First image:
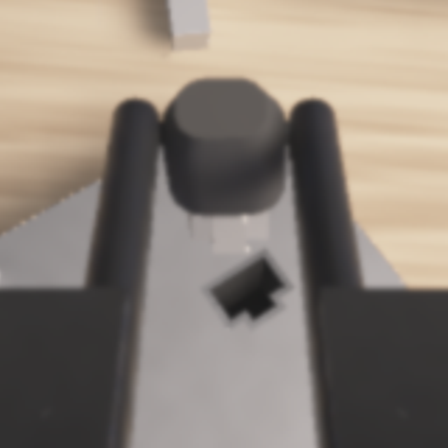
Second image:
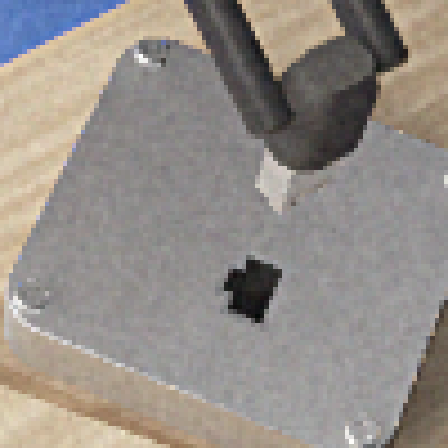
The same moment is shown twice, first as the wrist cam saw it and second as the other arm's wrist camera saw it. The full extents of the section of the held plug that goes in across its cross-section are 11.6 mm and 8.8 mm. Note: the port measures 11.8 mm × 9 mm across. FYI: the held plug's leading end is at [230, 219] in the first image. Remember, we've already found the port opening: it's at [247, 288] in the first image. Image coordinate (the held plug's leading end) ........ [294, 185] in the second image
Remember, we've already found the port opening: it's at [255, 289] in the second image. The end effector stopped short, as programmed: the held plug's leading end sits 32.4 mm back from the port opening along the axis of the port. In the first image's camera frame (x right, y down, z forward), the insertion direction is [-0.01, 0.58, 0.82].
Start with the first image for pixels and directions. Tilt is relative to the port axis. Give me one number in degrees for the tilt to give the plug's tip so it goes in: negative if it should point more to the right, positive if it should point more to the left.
+2.8°
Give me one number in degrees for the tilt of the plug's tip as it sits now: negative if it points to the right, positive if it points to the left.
-2.8°
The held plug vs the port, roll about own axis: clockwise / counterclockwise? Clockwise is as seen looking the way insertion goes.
Clockwise
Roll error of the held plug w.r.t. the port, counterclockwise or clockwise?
Clockwise
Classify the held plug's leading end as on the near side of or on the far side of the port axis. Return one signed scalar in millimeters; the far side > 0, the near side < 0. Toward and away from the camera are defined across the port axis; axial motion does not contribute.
-2.3
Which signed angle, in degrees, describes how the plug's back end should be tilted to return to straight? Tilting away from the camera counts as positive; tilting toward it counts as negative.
+2.1°
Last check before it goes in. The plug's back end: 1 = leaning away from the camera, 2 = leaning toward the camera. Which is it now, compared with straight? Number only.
2
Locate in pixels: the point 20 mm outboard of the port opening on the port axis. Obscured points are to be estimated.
[251, 241]
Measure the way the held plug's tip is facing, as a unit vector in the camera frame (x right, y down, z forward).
[0.04, 0.55, 0.84]
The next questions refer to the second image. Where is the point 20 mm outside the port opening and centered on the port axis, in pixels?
[272, 238]
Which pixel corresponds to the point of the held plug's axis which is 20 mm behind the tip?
[317, 118]
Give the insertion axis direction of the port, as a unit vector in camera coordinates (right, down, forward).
[-0.18, 0.45, 0.88]
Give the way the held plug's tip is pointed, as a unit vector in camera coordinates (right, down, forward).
[-0.20, 0.50, 0.84]
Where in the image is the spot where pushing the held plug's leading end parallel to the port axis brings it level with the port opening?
[264, 271]
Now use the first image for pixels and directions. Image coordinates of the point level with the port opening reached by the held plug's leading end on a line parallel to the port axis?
[226, 299]
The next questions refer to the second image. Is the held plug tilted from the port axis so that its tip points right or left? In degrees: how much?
0.2 degrees left
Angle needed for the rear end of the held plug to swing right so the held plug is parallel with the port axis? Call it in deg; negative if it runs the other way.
-0.2
